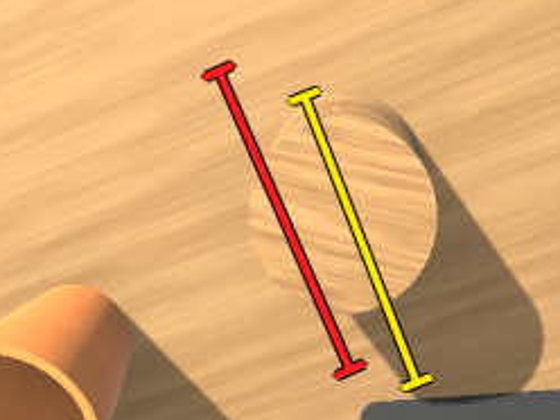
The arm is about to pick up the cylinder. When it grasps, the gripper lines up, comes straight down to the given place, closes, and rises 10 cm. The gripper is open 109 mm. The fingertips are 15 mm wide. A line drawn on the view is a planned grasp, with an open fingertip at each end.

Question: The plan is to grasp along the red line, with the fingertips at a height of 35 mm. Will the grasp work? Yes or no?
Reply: Yes
